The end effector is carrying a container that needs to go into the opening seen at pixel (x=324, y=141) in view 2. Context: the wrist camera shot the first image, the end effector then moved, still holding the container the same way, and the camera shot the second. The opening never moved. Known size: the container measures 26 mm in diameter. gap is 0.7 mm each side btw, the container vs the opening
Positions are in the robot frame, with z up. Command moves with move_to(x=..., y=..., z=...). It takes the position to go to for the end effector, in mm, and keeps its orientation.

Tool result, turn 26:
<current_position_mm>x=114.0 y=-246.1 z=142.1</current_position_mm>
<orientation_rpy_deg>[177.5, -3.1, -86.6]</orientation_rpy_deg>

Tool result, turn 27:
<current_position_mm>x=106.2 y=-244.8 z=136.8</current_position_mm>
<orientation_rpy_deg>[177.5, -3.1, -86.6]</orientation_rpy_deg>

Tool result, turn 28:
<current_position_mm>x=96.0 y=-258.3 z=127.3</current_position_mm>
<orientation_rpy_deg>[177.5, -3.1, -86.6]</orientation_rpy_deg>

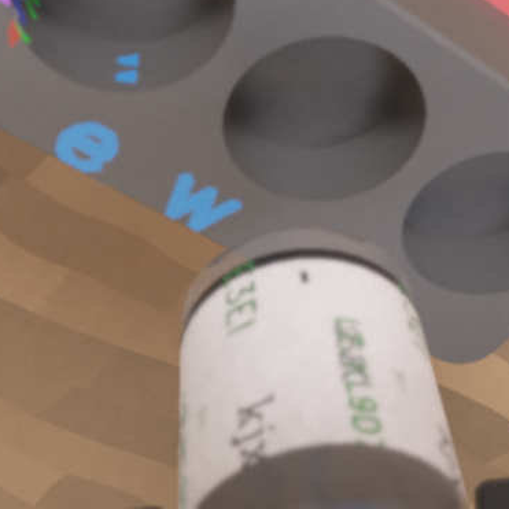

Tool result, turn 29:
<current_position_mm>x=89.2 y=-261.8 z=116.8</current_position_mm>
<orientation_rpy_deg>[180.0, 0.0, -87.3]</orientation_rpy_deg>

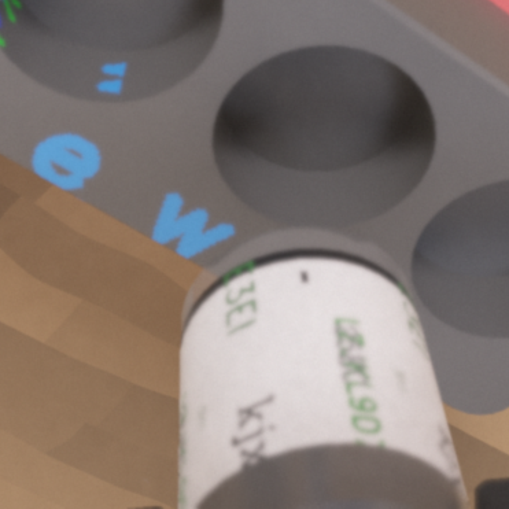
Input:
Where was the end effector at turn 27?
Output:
x=106.2 y=-244.8 z=136.8

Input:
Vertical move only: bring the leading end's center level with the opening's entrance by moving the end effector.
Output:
move_to(x=89.2, y=-261.8, z=101.7)

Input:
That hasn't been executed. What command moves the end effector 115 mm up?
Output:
move_to(x=89.2, y=-261.8, z=231.8)

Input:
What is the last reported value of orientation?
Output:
[180.0, 0.0, -87.3]
